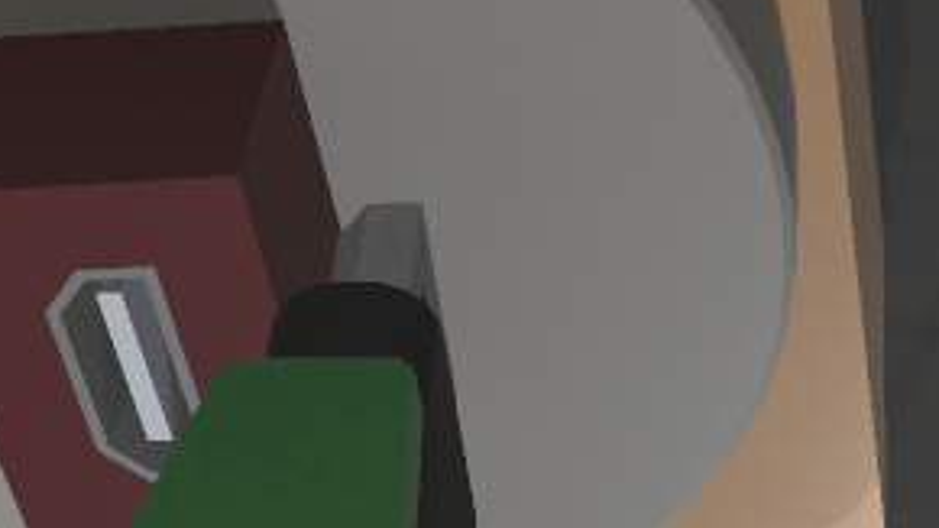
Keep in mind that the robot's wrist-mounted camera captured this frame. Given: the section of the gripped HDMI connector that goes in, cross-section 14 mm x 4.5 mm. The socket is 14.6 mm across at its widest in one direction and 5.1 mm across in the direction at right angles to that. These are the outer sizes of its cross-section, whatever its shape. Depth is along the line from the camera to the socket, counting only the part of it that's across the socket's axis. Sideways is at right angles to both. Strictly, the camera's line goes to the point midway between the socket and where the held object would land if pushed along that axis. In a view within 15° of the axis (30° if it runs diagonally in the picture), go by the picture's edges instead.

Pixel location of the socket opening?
(131,379)

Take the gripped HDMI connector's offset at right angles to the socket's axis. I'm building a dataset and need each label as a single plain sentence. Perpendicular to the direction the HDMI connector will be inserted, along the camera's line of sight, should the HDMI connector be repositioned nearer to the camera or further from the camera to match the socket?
It should be repositioned further from the camera.

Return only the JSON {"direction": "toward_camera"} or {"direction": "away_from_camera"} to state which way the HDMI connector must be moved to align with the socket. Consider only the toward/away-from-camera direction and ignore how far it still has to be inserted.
{"direction": "away_from_camera"}

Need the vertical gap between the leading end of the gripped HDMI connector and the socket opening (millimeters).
2

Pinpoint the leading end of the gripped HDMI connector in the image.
(397,300)

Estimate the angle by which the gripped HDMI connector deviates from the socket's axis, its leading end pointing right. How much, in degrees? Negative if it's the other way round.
-3

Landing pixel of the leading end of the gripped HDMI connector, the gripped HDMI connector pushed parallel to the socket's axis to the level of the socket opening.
(401,280)

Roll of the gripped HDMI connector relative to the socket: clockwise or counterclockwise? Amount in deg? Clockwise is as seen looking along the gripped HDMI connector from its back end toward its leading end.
3° clockwise
